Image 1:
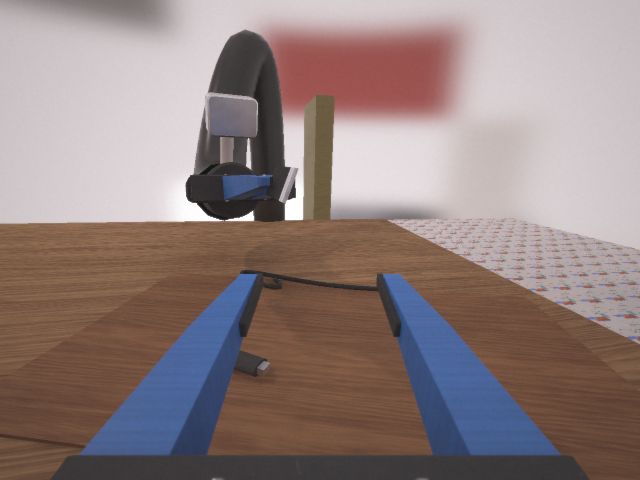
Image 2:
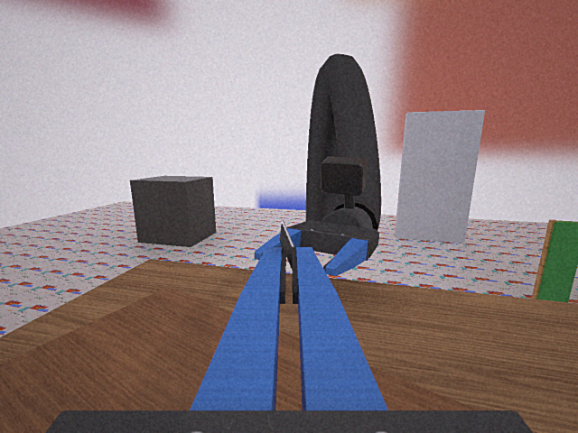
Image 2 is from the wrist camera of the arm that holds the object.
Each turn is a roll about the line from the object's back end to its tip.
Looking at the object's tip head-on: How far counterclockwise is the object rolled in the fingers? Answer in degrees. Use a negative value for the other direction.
-21
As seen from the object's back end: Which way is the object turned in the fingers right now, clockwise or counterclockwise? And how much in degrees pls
21° counterclockwise
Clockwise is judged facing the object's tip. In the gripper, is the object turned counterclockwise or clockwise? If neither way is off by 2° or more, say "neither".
Clockwise
